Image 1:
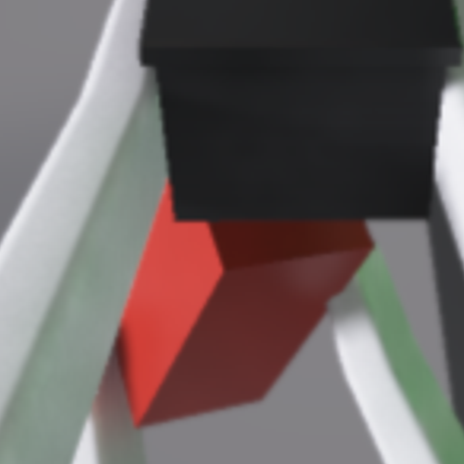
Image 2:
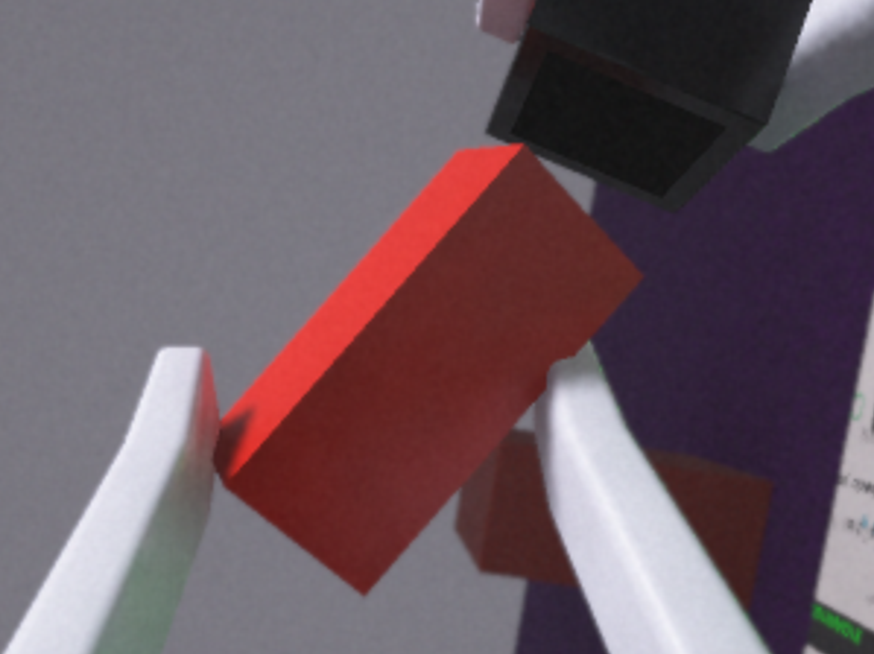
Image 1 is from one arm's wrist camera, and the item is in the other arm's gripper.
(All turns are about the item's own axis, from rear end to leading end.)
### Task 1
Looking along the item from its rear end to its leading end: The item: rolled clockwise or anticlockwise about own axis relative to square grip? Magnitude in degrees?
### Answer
Clockwise, 21°

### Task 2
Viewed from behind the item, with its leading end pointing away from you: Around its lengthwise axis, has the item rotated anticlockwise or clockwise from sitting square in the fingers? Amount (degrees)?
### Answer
Clockwise, 21°

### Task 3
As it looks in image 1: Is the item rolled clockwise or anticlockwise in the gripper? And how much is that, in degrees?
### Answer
Anticlockwise, 21°

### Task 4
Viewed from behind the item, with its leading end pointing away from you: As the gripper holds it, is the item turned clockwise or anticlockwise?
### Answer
Clockwise
